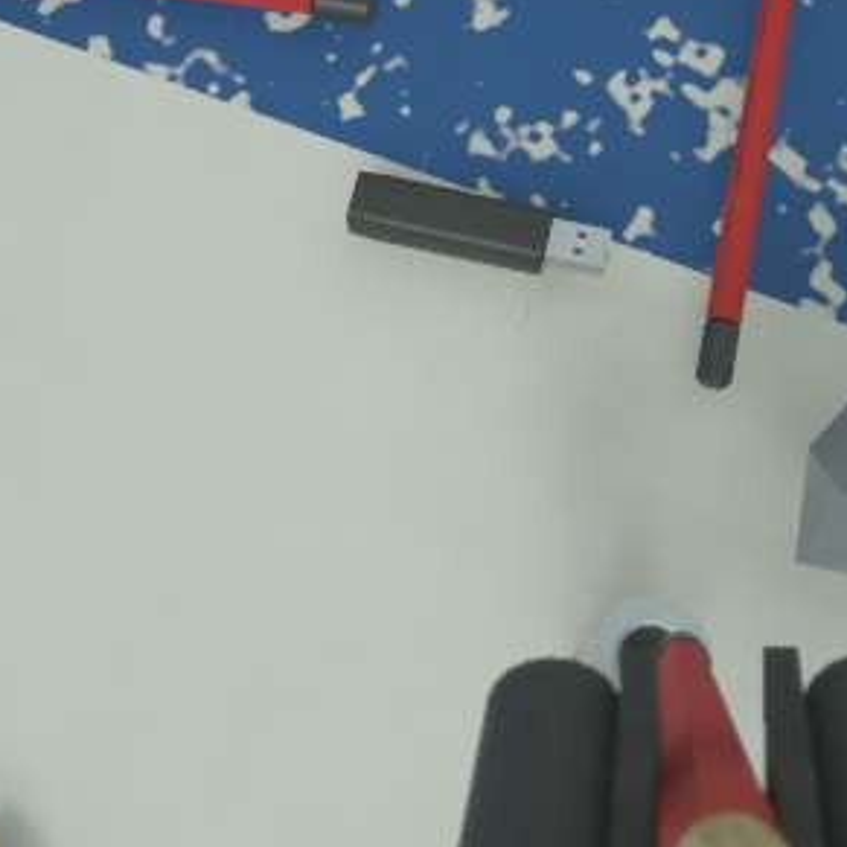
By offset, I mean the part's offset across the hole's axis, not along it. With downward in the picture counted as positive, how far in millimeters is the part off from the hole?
+0.6 mm
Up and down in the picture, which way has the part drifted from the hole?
Down
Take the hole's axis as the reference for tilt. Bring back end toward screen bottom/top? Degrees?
Toward screen top, 10°
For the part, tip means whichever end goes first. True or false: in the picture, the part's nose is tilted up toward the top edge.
True
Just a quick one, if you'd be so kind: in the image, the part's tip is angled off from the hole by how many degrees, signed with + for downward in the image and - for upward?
-10°
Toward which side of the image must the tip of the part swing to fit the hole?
Left
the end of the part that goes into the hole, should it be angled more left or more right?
left
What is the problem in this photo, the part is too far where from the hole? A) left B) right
B
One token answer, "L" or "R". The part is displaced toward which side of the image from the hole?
R
